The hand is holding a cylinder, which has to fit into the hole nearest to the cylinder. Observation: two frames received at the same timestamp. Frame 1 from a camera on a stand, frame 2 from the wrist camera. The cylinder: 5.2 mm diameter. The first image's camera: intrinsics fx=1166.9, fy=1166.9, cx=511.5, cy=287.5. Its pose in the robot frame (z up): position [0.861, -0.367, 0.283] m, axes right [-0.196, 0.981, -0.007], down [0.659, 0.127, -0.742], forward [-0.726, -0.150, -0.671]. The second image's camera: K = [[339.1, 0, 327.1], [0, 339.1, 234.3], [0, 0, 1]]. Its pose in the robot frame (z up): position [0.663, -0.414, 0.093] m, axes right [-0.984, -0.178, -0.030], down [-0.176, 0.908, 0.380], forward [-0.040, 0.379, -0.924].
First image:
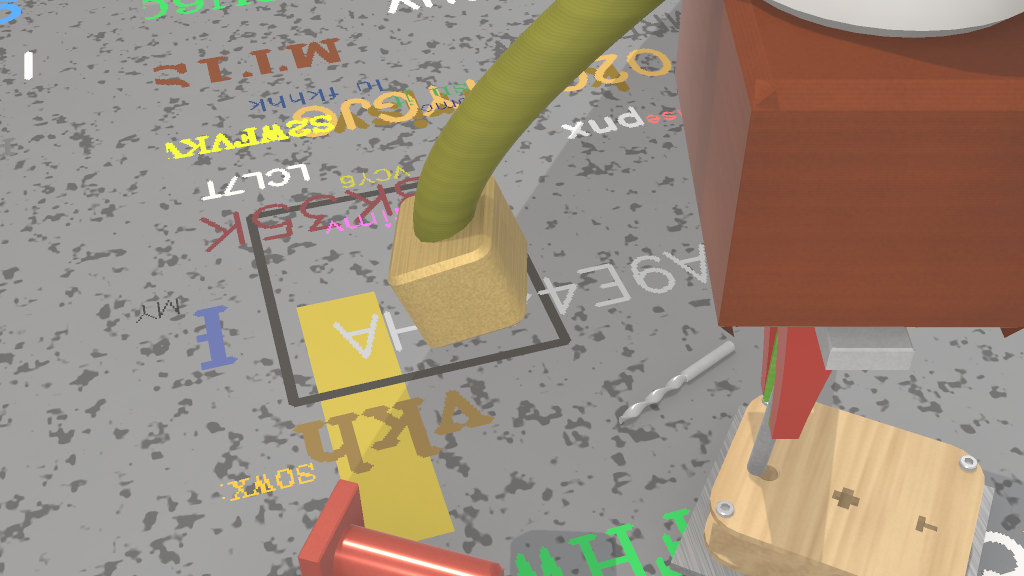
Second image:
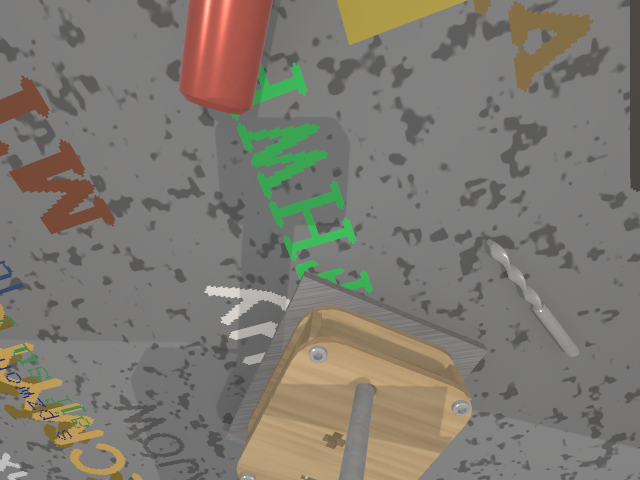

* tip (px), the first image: (755, 468)
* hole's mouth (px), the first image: (768, 471)
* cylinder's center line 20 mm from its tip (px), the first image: (768, 432)
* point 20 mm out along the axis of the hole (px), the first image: (778, 425)
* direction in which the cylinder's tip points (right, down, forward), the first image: [0.00, 0.60, 0.80]
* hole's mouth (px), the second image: (366, 392)
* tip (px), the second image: (364, 389)
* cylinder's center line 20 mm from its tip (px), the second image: (353, 460)
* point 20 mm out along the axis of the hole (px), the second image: (373, 462)
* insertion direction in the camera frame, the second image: [0.03, -0.38, 0.92]
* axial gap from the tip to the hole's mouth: 3 mm
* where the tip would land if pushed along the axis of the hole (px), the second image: (364, 381)
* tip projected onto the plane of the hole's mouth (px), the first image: (754, 474)
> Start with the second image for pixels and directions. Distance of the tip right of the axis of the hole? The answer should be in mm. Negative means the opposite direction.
0
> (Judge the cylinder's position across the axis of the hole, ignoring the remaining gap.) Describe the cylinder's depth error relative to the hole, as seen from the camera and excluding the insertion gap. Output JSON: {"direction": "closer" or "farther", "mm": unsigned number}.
{"direction": "closer", "mm": 4}
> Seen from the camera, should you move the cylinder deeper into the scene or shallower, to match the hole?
Deeper
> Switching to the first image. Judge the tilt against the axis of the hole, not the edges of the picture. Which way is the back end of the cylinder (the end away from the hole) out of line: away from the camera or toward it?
Toward it
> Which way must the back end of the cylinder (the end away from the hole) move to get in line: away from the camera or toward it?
Away from the camera
